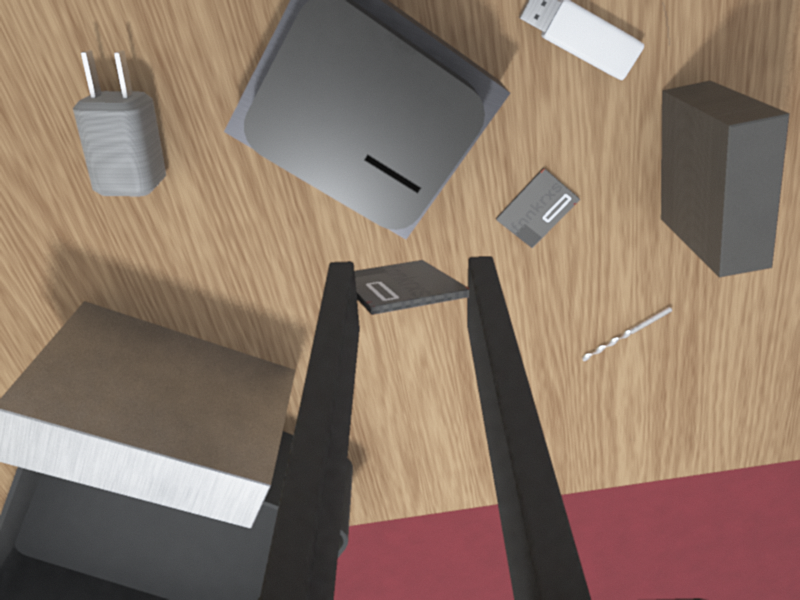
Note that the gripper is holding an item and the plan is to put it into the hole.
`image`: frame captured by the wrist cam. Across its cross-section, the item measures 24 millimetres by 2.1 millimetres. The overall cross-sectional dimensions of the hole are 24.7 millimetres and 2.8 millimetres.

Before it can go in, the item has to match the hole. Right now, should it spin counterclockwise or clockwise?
clockwise

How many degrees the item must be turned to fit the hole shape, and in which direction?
35.5° clockwise

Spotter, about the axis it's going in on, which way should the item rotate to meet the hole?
Clockwise

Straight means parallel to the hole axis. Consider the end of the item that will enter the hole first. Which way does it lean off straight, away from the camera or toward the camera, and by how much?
Away from the camera, 13.5°

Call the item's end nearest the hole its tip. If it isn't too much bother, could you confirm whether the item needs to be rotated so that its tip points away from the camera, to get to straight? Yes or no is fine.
No

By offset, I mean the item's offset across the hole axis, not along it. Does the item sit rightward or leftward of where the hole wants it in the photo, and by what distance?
Leftward, 4 mm

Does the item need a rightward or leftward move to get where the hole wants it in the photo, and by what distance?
Rightward, 4 mm

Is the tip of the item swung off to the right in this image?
No.

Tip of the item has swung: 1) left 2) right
1
